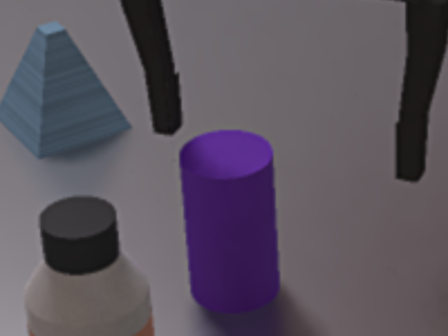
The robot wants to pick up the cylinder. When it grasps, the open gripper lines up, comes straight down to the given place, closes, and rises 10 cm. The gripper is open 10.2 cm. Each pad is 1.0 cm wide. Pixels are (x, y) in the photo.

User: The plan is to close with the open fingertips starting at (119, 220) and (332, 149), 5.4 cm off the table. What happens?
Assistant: It's held firmly, and lifts cleanly.
